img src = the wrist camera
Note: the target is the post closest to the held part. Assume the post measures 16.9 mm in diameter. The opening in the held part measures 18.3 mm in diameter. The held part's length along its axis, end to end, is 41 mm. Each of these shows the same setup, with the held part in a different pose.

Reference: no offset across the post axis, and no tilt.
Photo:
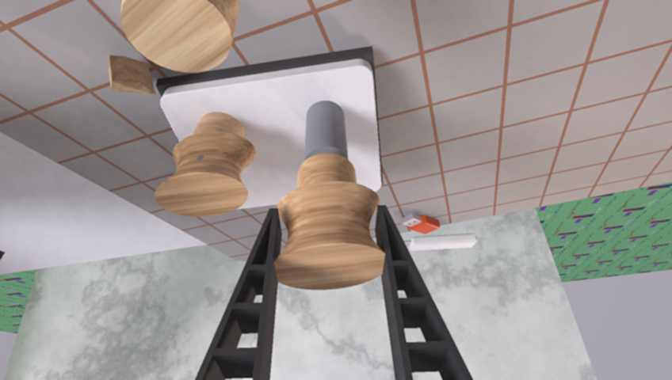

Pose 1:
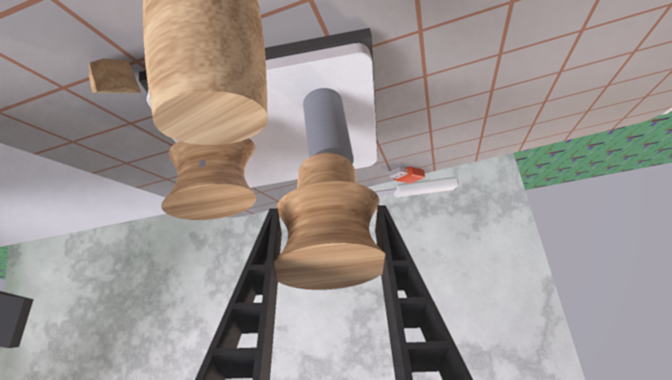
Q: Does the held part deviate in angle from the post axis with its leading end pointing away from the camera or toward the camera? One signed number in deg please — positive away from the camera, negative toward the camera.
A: 12

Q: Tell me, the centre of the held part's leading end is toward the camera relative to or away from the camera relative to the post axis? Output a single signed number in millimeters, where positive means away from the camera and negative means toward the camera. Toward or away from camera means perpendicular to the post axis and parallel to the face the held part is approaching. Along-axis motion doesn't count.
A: -1.0

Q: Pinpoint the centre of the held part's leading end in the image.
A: [326, 175]

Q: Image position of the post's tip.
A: [332, 162]

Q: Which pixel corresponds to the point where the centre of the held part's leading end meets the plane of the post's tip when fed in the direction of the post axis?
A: [324, 161]

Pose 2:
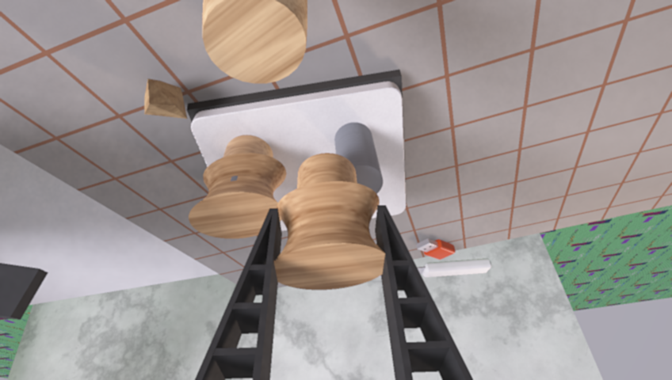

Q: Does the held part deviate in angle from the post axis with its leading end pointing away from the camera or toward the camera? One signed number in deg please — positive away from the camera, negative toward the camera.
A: -5

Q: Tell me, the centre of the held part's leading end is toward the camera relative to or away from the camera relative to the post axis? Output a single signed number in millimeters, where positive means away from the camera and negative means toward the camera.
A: -6.5

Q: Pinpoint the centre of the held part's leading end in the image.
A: [326, 175]

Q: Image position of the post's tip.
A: [361, 183]

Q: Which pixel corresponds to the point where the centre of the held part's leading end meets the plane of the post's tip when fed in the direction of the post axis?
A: [326, 173]

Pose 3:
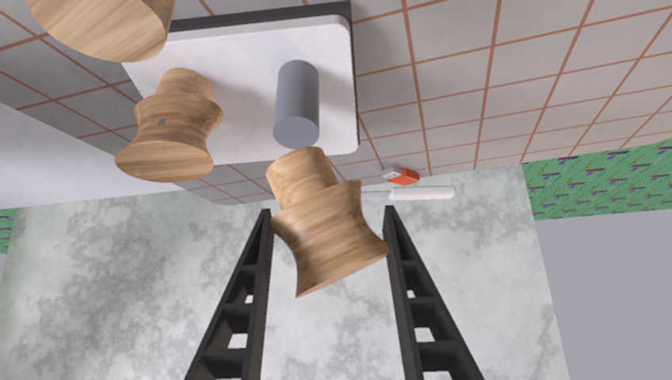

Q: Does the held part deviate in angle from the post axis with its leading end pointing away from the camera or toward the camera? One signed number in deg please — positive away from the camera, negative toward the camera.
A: -15

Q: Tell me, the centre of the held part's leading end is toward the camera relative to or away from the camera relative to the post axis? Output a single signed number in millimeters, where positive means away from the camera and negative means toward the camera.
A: 0.3

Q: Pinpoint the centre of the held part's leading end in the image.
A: [294, 163]

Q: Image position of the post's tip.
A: [296, 133]

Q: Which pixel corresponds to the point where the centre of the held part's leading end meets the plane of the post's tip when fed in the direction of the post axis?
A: [296, 134]

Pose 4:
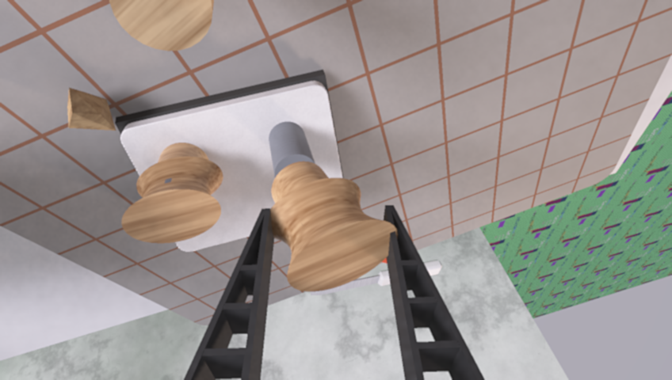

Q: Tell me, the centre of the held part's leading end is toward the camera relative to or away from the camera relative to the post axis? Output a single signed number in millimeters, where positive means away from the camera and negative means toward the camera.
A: 0.0

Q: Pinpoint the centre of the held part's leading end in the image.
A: [299, 186]

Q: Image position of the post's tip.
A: [296, 173]

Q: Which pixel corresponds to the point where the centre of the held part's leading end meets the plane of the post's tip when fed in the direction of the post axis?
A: [295, 173]
